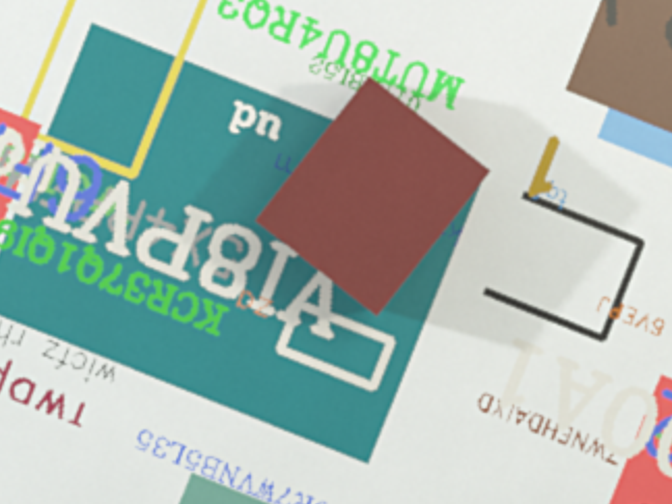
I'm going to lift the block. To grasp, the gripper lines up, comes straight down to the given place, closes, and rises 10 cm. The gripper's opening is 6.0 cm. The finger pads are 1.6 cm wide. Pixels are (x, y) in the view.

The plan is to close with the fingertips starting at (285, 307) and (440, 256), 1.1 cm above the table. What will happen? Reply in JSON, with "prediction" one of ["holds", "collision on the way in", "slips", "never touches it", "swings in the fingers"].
{"prediction": "collision on the way in"}
